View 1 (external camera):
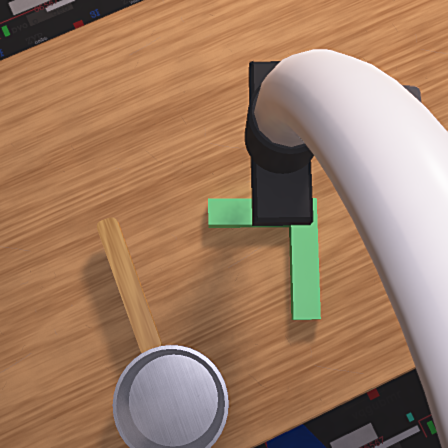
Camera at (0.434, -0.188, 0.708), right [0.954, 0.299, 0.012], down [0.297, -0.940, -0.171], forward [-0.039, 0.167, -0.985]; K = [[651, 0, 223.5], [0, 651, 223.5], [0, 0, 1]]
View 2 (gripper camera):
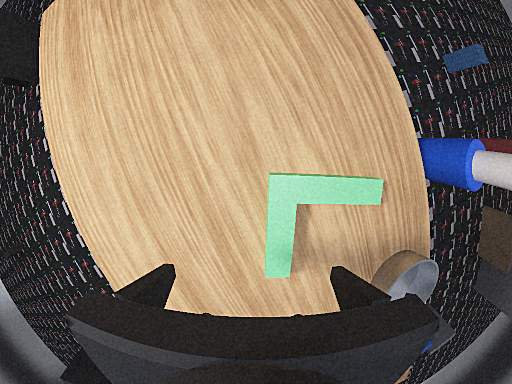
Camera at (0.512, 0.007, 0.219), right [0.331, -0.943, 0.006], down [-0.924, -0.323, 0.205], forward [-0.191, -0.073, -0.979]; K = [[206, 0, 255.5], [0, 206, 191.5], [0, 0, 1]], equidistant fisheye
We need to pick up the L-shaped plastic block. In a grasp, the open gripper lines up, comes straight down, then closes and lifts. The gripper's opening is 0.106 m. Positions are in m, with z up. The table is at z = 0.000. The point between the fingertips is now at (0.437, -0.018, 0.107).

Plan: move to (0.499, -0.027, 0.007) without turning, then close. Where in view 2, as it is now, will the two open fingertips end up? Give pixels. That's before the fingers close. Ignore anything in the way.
(230, 170) and (329, 173)

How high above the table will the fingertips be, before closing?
0.007 m

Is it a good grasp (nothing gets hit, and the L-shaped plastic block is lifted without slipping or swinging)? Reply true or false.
false

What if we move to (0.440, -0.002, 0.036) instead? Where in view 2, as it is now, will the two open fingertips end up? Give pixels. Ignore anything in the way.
(185, 223) and (294, 225)

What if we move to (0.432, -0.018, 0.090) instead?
(181, 263) and (321, 265)
